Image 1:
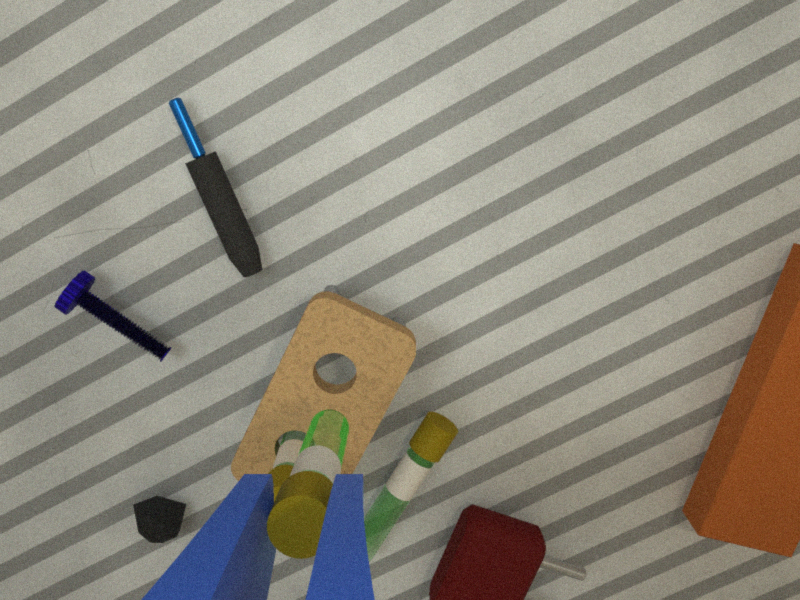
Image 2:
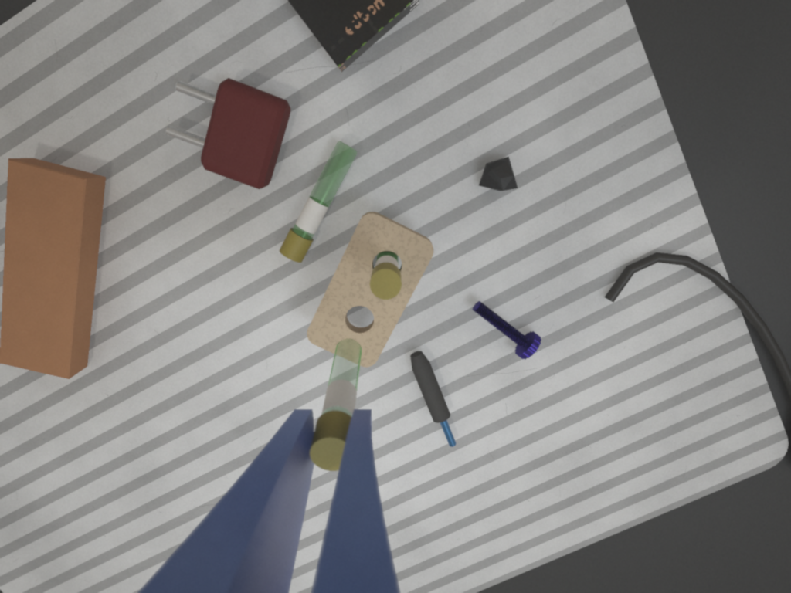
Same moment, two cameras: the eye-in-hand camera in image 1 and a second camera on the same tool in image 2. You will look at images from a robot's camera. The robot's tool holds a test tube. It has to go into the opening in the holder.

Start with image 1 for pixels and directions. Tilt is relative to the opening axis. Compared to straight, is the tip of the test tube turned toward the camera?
No
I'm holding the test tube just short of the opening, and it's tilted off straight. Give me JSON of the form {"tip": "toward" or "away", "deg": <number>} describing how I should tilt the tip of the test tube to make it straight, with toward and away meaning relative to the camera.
{"tip": "toward", "deg": 8}
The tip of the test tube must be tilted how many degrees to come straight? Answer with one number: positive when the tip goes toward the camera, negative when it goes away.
+8°
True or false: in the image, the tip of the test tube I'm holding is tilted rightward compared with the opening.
True
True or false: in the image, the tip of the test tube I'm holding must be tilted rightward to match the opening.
False
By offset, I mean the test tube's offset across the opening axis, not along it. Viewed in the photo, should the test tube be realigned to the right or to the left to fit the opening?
Left
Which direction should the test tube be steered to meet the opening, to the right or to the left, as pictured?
It should be steered to the left.
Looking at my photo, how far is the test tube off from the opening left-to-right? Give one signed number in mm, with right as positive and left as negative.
+2 mm
